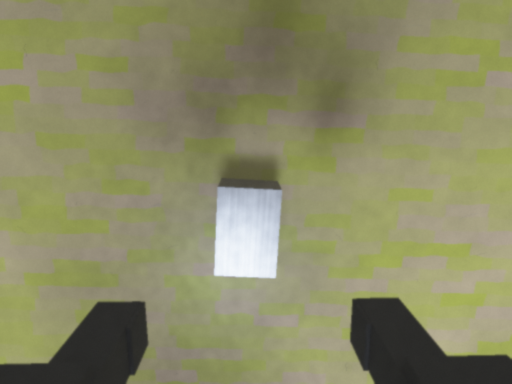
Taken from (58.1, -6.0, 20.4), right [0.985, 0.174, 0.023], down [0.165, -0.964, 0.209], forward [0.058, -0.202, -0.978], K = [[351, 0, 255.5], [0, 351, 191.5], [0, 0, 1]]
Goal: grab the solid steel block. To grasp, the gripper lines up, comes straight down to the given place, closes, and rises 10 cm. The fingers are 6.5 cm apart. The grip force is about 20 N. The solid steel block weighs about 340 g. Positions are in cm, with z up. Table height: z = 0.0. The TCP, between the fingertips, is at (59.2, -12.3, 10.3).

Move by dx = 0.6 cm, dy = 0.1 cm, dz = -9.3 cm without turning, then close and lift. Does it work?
Yes.
